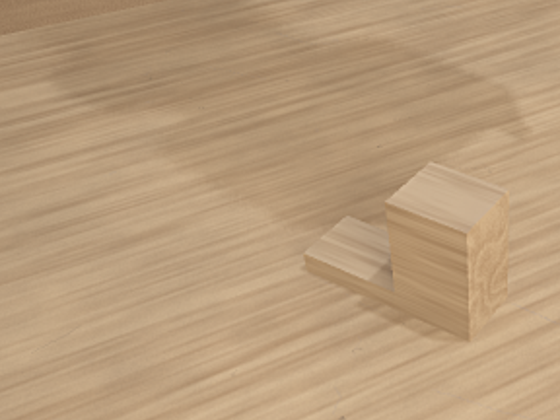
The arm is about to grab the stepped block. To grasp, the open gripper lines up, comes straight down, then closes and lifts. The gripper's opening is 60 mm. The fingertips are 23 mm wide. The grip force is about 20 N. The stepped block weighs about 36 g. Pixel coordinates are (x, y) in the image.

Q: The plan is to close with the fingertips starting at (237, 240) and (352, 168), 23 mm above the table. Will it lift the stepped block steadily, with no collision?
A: No.
